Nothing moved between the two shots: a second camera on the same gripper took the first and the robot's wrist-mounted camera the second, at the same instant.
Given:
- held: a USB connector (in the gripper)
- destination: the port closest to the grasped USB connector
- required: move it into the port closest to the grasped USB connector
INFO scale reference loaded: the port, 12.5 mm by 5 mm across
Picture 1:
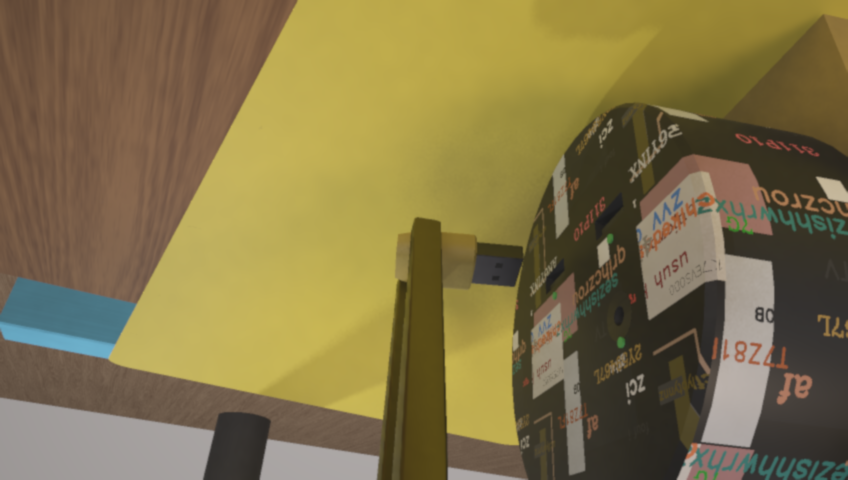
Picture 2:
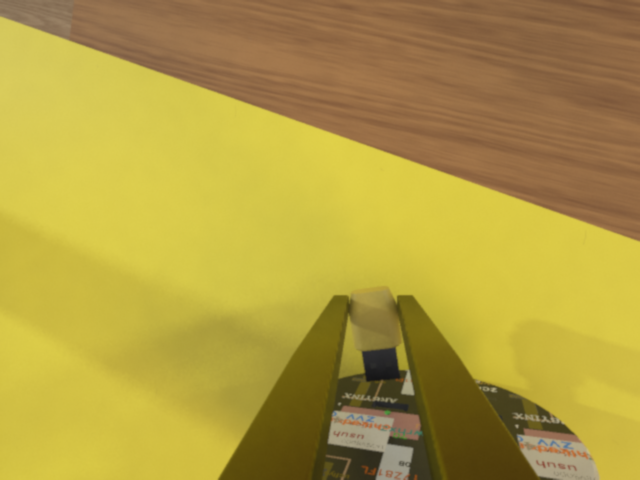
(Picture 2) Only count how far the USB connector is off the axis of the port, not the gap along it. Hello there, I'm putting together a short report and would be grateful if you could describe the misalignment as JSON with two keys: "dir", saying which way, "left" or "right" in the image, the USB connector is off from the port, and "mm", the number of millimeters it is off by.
{"dir": "left", "mm": 2.3}
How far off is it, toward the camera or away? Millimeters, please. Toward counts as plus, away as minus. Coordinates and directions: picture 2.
-3.2 mm
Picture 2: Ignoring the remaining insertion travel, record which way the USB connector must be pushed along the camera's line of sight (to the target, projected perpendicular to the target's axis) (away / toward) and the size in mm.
Toward, 3.2 mm
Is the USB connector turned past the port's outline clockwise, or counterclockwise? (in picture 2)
counterclockwise
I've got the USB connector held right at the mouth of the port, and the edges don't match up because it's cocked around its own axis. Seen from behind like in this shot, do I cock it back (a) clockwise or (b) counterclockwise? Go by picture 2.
a
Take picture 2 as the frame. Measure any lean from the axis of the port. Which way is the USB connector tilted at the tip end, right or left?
Right
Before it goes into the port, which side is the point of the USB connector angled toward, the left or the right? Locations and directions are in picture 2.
It's angled toward the right.
